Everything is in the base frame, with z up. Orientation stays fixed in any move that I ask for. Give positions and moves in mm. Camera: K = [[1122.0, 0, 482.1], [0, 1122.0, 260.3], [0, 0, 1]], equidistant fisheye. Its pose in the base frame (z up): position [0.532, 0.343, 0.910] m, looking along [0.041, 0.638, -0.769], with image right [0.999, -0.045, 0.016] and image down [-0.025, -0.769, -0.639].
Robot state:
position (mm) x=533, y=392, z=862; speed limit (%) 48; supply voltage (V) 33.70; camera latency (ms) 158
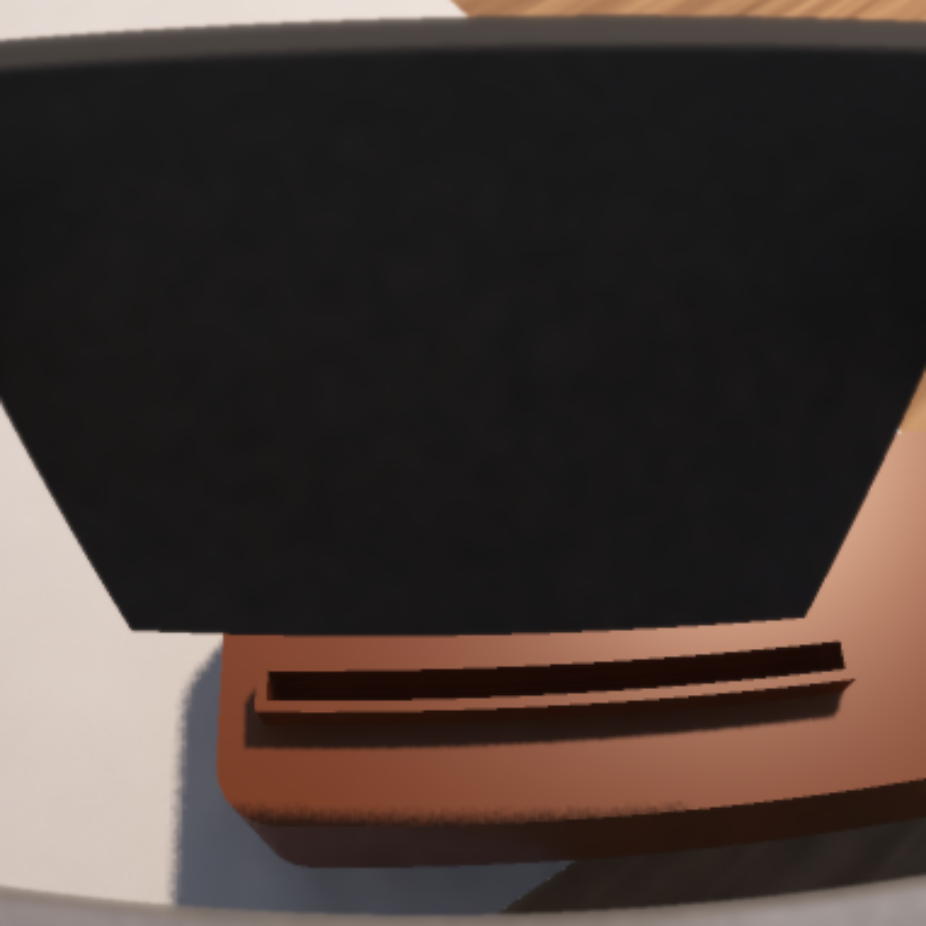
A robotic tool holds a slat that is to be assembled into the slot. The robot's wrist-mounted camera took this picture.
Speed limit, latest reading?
48%
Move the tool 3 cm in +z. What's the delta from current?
x=0, y=0, z=30
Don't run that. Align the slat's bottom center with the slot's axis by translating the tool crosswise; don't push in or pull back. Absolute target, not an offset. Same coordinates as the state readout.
x=544, y=392, z=862
